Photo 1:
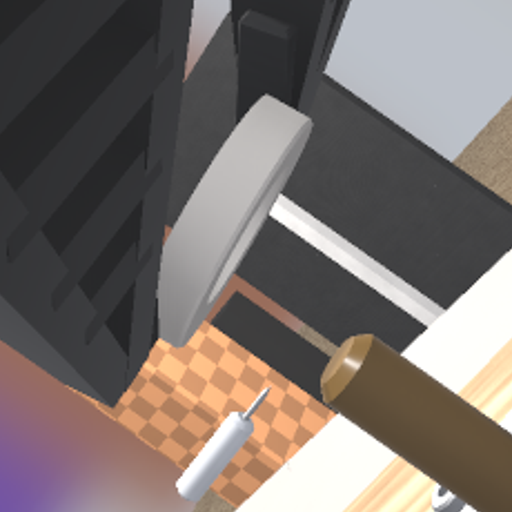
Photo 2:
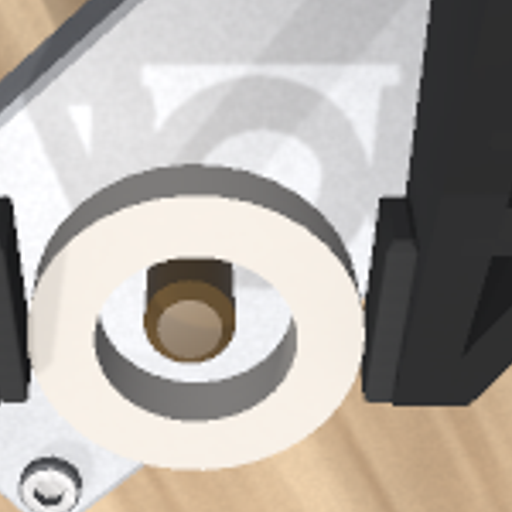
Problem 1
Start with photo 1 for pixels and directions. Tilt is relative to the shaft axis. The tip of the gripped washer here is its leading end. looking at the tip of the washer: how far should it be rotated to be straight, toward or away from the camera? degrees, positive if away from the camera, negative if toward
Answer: +7°
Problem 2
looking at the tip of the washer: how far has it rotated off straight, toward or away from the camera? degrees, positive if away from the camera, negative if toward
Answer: -7°
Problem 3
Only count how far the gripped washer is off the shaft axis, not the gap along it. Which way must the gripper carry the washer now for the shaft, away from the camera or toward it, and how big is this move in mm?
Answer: Away from the camera, 7 mm.
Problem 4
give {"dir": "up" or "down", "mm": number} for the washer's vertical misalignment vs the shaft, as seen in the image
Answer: {"dir": "up", "mm": 4}
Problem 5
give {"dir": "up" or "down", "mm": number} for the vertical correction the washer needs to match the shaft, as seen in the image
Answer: {"dir": "down", "mm": 4}
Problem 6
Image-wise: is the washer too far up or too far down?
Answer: Too far up
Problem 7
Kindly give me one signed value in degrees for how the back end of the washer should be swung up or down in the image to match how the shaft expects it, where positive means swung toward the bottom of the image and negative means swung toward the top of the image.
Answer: -5°
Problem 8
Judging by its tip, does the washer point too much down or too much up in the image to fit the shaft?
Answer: up
